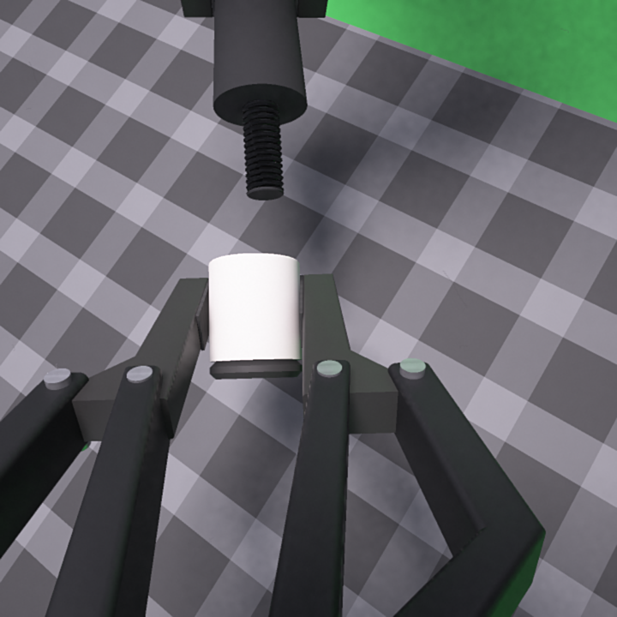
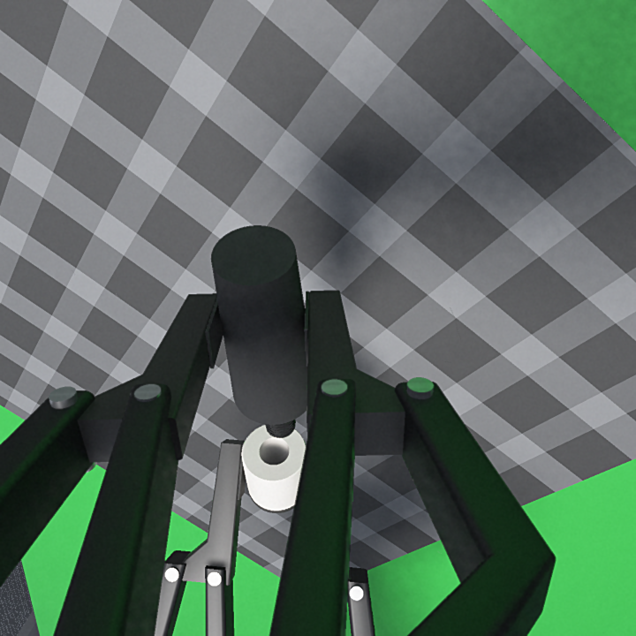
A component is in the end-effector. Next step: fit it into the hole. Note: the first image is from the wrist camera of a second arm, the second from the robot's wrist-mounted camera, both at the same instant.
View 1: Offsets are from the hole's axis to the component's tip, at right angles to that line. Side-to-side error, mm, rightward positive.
3.1 mm
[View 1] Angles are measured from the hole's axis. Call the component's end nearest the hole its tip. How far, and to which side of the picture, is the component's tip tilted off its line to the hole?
2° to the right
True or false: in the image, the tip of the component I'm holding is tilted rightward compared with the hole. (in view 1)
True
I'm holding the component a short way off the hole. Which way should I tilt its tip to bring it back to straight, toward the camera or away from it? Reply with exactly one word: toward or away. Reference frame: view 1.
toward
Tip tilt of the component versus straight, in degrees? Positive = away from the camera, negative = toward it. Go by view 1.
+2°
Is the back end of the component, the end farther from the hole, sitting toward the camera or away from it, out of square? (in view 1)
Toward the camera
